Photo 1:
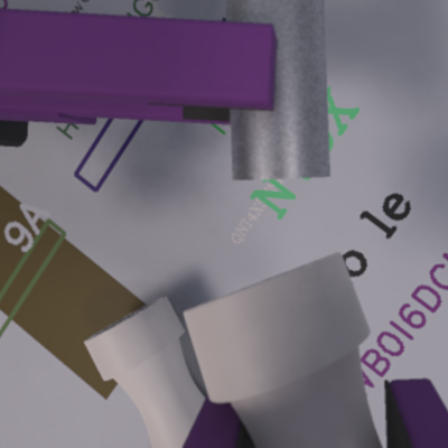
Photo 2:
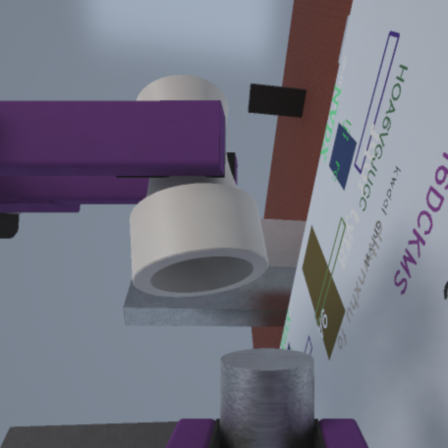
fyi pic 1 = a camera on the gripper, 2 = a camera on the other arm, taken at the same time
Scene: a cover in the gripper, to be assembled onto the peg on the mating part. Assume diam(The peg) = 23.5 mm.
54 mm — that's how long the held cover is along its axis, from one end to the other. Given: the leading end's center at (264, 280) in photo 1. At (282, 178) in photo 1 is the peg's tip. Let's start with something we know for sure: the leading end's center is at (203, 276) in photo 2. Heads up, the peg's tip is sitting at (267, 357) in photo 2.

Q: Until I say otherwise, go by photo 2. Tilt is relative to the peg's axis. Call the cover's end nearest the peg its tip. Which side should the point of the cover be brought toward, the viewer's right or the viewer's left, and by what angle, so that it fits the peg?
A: The viewer's left, 9°
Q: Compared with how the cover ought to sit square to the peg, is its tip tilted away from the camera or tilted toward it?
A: Toward it
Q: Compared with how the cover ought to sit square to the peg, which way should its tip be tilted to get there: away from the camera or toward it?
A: Away from the camera
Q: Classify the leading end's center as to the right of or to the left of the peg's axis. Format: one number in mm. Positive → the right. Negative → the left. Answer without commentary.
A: -16.2
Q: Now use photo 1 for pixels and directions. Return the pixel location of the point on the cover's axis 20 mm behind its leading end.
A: (298, 377)
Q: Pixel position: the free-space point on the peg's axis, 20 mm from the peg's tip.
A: (285, 261)
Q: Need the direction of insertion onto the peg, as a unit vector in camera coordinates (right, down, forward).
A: [-0.04, -1.00, -0.01]
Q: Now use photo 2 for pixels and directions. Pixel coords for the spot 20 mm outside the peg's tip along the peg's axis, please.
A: (267, 278)
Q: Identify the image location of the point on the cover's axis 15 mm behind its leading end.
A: (196, 223)
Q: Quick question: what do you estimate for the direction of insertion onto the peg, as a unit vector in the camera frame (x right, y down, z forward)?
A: [0.00, 1.00, -0.09]
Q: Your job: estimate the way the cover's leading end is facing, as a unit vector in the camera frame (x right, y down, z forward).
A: [0.18, 0.90, -0.40]
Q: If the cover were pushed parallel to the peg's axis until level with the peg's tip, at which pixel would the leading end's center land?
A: (202, 361)
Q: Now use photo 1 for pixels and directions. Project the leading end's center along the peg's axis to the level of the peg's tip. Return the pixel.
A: (260, 179)
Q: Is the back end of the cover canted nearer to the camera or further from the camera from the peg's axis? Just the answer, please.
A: Nearer
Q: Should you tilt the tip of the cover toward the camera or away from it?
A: toward
